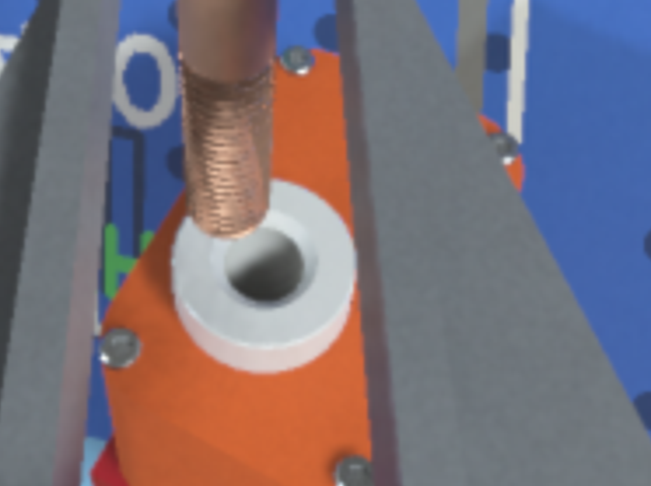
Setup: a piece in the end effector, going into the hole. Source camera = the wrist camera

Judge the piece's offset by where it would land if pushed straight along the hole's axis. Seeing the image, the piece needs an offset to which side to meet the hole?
The right

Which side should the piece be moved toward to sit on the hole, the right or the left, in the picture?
right

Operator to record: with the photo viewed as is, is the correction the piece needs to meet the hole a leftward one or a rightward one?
Rightward

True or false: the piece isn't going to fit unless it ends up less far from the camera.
False

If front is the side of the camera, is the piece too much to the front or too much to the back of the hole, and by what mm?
Too much to the front, 2.2 mm.
